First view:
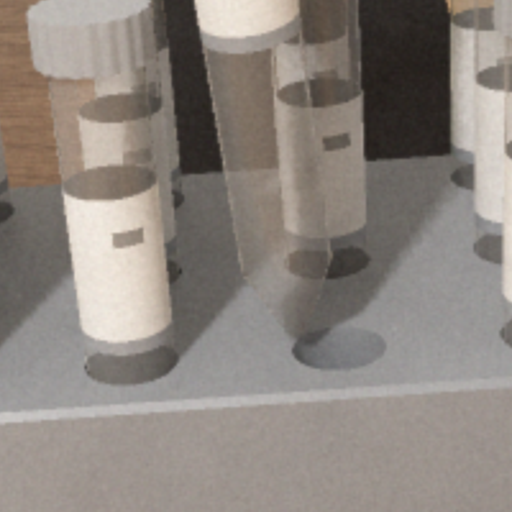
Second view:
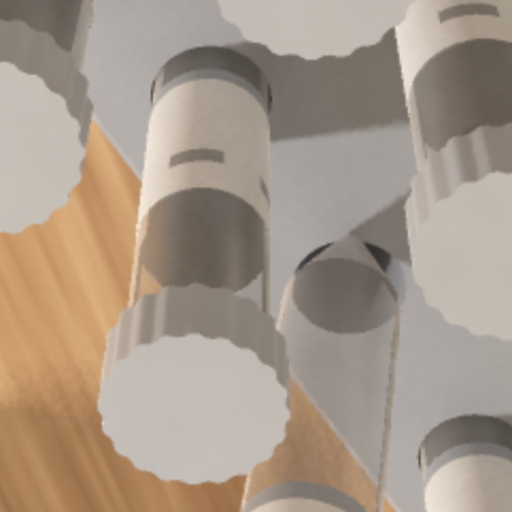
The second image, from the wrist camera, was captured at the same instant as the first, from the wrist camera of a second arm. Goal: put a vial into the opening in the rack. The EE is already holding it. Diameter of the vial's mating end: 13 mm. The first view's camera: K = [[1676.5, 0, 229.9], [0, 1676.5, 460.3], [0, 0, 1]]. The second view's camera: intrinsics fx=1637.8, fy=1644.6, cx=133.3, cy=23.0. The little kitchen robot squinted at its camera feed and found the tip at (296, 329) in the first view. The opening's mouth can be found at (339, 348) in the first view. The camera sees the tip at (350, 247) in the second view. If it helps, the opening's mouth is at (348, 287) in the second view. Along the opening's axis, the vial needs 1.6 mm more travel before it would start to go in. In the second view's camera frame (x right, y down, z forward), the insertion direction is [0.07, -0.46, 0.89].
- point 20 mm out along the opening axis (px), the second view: (357, 399)
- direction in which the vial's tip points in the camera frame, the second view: [0.20, -0.45, 0.87]
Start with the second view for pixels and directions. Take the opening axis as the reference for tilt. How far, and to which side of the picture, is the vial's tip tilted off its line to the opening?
7° to the right
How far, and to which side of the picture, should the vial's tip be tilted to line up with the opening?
7° to the left
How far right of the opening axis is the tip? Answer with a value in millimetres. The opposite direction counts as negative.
1
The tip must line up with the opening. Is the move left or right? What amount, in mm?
1 mm left
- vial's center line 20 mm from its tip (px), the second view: (334, 354)
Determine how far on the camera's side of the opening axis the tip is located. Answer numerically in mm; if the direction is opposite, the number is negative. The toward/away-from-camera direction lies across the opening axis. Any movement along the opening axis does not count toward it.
7
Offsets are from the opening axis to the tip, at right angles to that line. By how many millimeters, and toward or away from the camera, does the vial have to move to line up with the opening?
7 mm away from the camera.
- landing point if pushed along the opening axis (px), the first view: (296, 339)
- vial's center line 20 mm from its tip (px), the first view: (278, 210)
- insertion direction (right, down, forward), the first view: [0.08, 0.85, 0.52]
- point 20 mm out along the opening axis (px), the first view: (333, 220)
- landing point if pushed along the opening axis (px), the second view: (349, 239)
